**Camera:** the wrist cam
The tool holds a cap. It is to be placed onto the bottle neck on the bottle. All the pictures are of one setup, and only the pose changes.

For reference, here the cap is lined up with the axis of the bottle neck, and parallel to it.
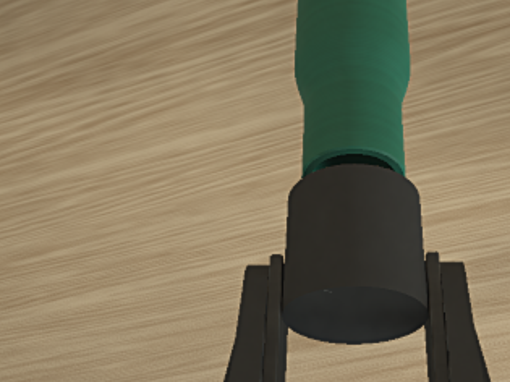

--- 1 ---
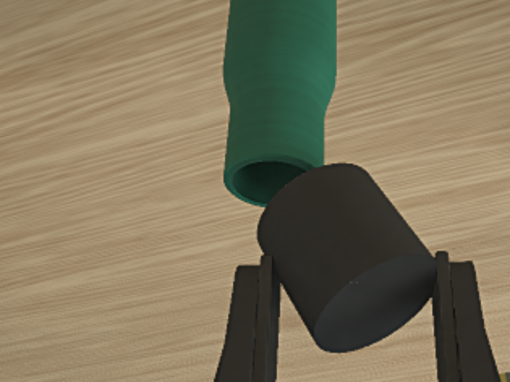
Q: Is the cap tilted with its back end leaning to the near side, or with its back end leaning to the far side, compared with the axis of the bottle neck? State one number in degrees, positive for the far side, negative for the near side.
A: -13
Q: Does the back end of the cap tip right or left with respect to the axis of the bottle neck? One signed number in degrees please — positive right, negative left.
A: +27
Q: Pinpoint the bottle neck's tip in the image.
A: (273, 184)
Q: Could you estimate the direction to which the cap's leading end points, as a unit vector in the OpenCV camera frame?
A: [-0.47, -0.67, 0.57]

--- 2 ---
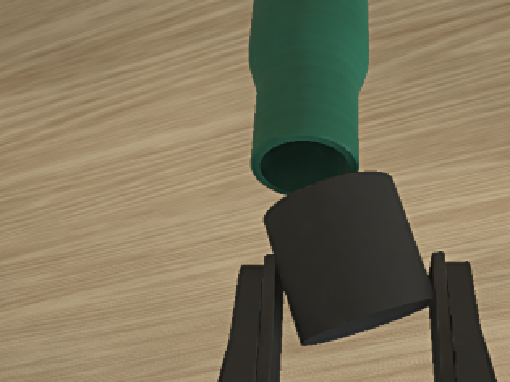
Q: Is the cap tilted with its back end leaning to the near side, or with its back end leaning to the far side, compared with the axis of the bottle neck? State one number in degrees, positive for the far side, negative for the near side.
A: +16
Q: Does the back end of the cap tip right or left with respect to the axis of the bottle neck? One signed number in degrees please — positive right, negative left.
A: +19
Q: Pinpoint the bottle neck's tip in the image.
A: (304, 168)
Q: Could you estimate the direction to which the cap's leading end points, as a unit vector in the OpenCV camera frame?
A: [-0.31, -0.92, 0.26]

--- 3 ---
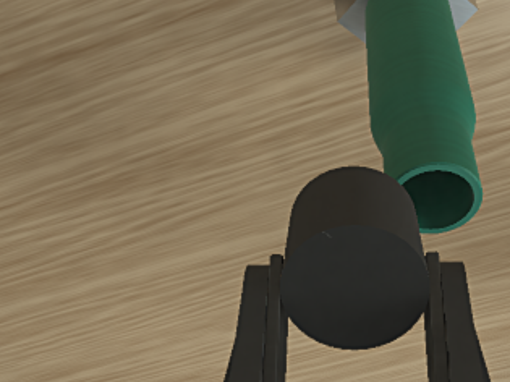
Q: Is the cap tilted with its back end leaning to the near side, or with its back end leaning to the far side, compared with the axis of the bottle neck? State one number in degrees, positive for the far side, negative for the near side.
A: -15
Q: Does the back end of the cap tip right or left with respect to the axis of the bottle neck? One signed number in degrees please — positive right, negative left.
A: +2
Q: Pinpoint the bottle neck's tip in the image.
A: (434, 201)
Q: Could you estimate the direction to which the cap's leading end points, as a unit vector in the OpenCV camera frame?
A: [0.01, -0.47, 0.89]

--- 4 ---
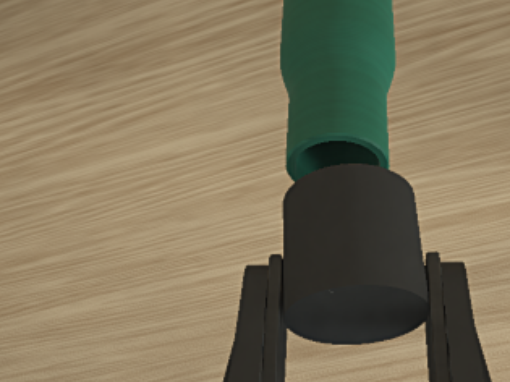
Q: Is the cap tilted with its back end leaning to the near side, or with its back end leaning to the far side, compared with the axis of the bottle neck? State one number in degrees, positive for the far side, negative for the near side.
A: +1
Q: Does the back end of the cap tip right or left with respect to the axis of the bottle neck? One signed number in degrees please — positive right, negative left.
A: +3
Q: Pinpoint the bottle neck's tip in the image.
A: (337, 167)
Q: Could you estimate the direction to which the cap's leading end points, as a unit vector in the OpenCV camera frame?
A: [-0.05, -0.84, 0.53]

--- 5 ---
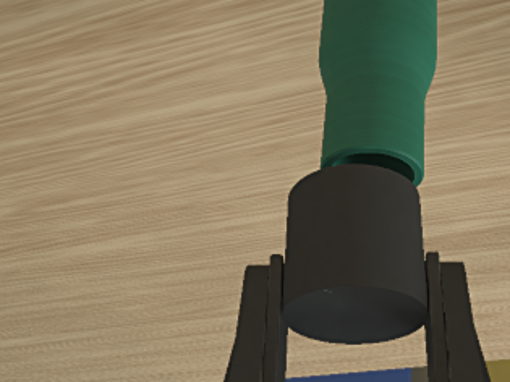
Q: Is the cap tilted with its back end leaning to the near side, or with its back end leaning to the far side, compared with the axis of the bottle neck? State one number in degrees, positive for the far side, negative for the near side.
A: -5
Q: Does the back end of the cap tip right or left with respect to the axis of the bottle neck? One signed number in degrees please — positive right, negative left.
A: +4
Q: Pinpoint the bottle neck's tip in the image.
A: (371, 175)
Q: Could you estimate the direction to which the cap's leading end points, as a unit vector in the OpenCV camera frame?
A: [0.00, -0.85, 0.53]

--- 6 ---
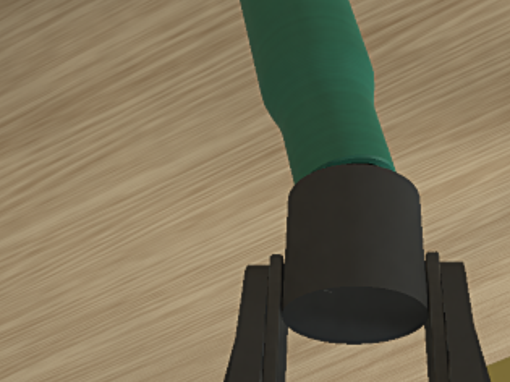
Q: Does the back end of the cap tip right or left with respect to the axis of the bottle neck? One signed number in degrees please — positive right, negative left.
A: -13
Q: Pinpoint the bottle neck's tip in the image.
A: (347, 188)
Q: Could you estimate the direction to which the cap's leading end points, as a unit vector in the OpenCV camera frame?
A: [0.00, -0.85, 0.53]

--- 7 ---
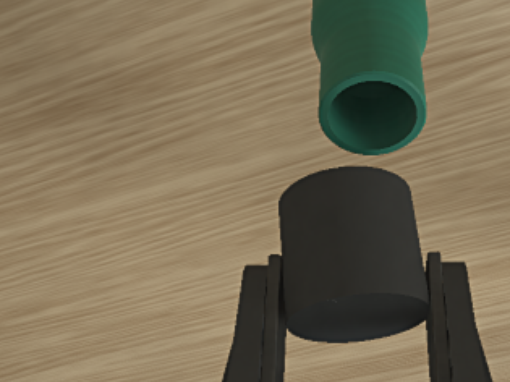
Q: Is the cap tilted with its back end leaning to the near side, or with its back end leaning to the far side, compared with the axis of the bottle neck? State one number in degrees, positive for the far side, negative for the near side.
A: +14
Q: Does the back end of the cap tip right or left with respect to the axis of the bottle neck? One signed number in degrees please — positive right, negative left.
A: +6
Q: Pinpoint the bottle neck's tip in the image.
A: (372, 117)
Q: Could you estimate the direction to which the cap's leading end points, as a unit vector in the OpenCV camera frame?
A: [-0.10, -0.88, 0.46]
